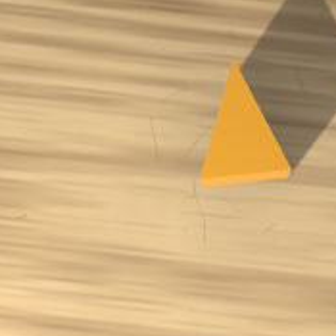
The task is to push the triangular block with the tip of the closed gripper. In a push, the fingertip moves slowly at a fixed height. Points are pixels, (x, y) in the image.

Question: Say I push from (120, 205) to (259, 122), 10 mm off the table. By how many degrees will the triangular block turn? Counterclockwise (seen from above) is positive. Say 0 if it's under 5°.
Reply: 0
